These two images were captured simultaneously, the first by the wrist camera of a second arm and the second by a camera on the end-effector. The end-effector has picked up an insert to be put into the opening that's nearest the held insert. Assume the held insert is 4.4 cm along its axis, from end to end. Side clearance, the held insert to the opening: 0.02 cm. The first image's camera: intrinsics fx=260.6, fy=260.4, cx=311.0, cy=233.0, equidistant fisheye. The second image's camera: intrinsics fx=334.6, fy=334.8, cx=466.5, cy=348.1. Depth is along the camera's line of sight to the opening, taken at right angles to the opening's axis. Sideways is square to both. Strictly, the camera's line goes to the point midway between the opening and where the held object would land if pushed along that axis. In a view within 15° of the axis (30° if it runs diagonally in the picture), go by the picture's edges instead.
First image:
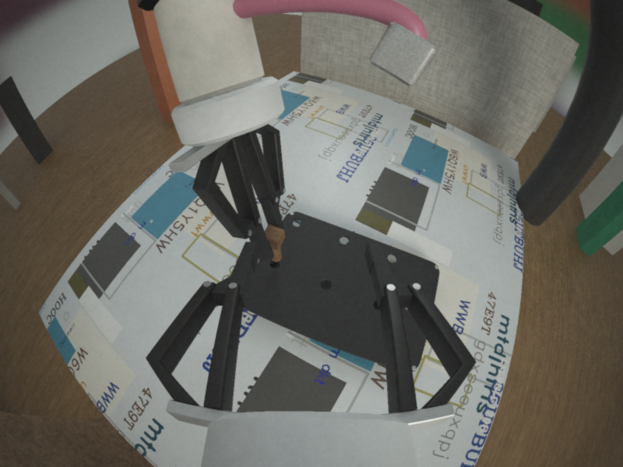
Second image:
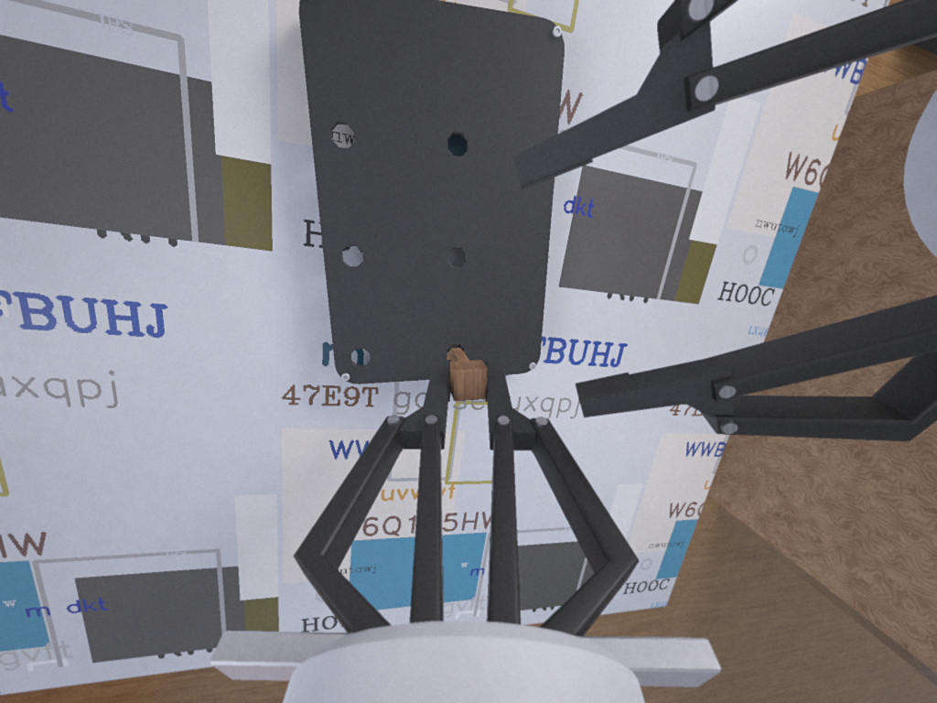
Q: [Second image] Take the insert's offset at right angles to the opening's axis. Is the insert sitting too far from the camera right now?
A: No
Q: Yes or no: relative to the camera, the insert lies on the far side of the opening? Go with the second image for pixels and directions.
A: No
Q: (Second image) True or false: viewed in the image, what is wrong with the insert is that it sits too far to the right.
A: False
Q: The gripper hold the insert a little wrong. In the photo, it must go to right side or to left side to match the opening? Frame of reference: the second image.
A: Right side
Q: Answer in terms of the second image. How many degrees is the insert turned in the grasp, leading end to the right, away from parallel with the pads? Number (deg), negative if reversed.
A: -11
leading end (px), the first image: (276, 257)
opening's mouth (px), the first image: (274, 263)
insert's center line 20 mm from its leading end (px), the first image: (274, 247)
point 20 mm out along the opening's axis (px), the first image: (273, 254)
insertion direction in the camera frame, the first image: [-0.04, 0.54, 0.84]
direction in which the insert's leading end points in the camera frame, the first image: [-0.04, 0.55, 0.83]
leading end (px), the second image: (455, 356)
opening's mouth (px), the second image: (456, 353)
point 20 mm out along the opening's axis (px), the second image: (462, 363)
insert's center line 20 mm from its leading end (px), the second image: (461, 368)
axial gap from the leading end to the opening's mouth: 11.3 mm
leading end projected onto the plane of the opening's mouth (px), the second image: (452, 350)
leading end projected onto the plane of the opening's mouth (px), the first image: (277, 262)
